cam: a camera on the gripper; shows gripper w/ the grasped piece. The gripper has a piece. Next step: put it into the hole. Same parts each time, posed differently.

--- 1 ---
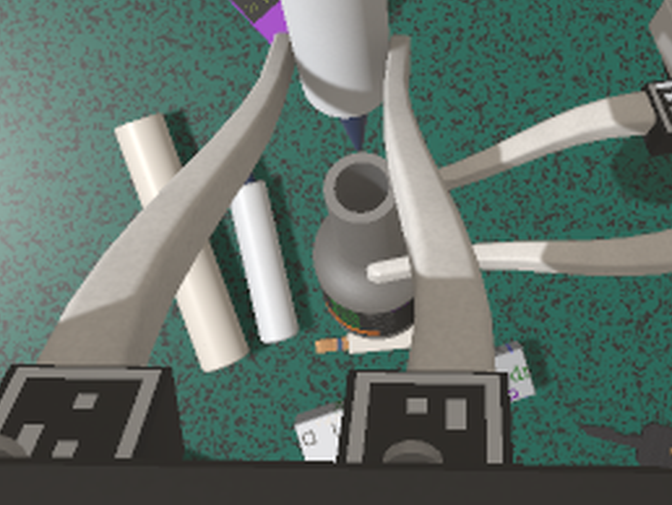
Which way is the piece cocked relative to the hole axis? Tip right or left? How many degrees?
0°
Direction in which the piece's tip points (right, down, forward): [-0.02, 0.48, 0.88]

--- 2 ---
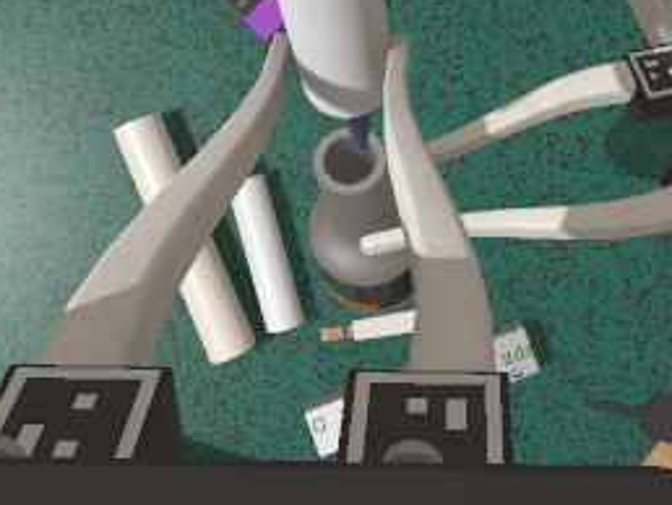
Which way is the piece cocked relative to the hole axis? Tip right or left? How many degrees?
0°
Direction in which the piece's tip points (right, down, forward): [0.00, 0.48, 0.88]

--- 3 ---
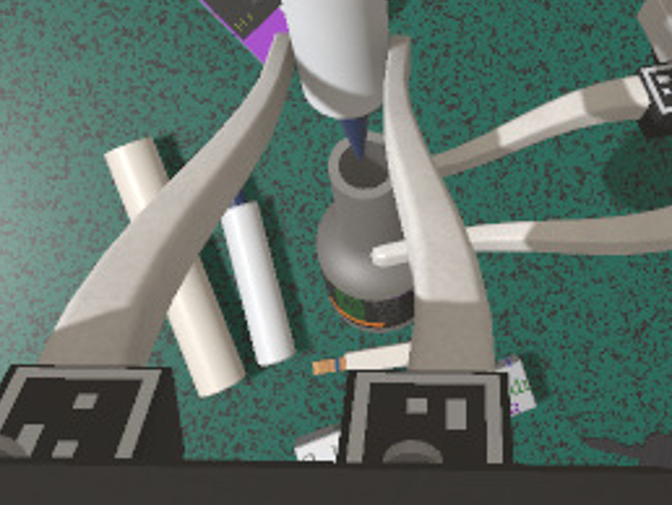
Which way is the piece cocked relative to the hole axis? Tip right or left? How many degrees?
1° right
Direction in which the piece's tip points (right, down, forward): [-0.01, 0.52, 0.85]

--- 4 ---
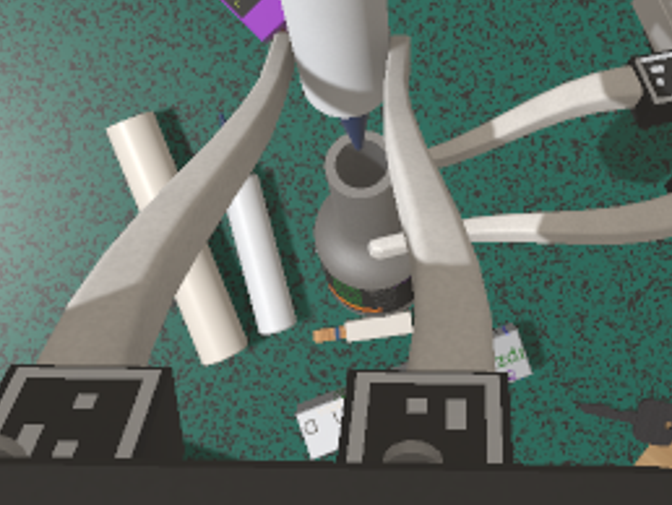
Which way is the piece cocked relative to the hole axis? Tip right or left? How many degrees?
0°
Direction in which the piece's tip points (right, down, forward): [-0.02, 0.48, 0.88]

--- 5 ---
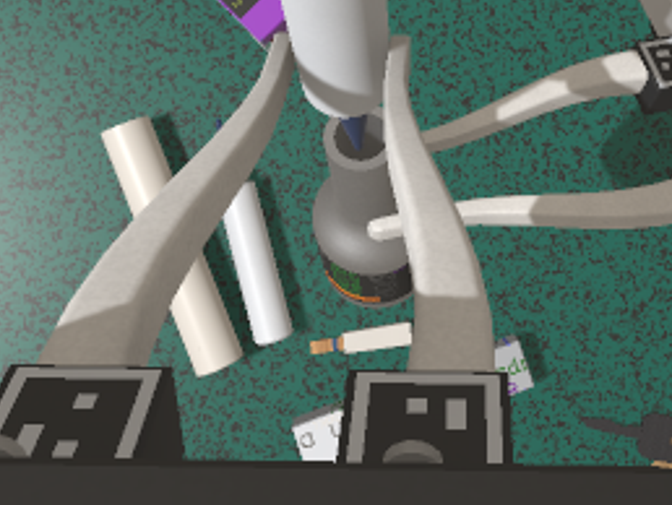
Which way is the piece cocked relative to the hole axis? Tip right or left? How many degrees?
0°
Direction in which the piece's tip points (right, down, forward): [-0.02, 0.48, 0.88]
